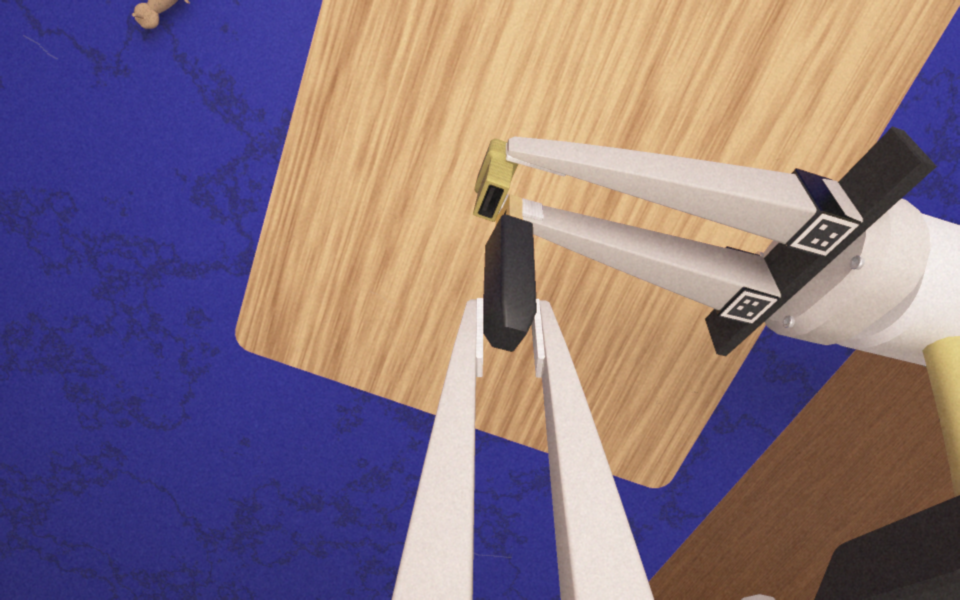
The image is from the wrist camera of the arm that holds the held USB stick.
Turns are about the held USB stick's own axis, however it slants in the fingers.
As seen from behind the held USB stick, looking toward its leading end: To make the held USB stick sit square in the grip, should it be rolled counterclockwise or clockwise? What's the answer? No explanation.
counterclockwise
